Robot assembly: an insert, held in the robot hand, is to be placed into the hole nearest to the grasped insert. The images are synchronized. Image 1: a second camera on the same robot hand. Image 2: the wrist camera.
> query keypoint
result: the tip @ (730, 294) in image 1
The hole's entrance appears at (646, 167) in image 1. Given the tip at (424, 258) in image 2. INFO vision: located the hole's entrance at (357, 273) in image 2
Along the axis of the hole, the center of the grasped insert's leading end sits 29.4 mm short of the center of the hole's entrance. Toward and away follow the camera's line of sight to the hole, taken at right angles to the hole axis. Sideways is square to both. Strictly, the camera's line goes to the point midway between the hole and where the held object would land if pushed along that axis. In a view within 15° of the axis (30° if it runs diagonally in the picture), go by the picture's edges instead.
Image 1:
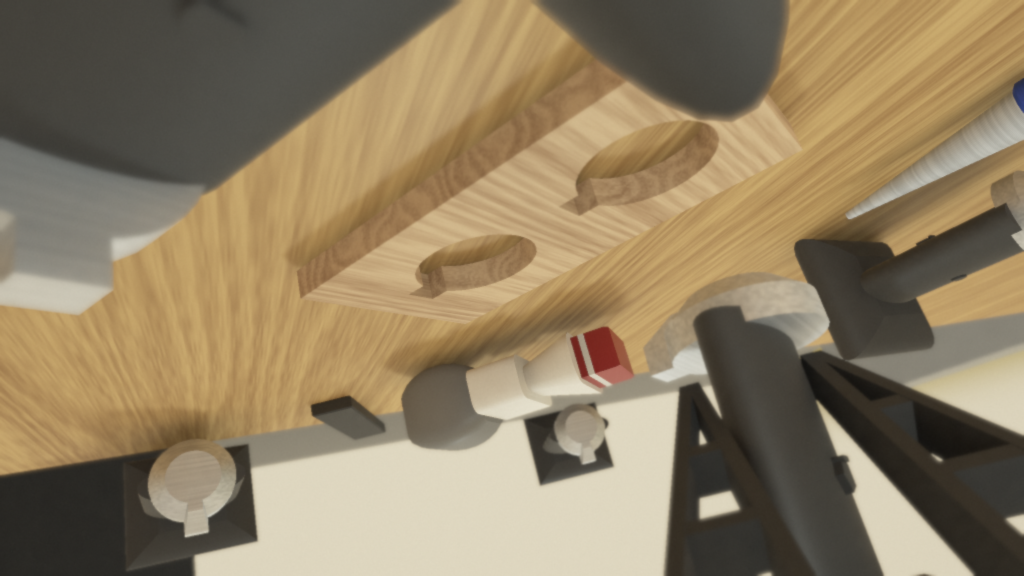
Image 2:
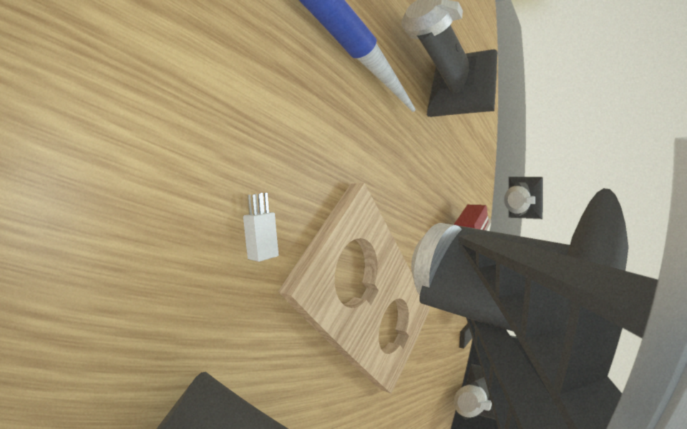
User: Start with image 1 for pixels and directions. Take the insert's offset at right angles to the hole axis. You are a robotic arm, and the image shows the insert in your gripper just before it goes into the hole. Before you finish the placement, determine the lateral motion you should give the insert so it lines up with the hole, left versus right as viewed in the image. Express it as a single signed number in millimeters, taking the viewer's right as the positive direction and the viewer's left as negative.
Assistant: -6 mm
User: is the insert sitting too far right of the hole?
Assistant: yes
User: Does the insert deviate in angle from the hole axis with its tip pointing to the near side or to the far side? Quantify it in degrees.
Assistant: Far side, 7 deg
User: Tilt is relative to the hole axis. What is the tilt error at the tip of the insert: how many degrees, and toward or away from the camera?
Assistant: 7° away from the camera
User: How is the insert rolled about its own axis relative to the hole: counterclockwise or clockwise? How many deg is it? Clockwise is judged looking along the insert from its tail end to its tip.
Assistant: Clockwise, 1 deg
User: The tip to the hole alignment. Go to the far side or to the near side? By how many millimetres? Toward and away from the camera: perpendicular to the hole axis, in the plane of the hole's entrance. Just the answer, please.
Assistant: Near side, 8 mm
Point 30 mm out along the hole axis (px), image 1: (696, 299)
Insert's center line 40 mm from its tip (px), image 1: (804, 502)
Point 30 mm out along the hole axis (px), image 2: (420, 283)
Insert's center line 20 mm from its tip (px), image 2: (471, 269)
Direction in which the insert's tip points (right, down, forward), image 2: [-0.71, -0.14, 0.69]
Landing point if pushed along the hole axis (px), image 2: (363, 251)
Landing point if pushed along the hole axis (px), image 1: (681, 170)
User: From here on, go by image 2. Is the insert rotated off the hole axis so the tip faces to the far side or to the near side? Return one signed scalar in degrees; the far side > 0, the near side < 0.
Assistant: 4
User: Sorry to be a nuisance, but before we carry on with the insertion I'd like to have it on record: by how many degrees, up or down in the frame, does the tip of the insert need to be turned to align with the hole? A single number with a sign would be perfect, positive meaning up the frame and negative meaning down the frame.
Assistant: -6°
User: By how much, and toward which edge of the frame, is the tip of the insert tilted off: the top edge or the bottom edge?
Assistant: 6° toward the top edge
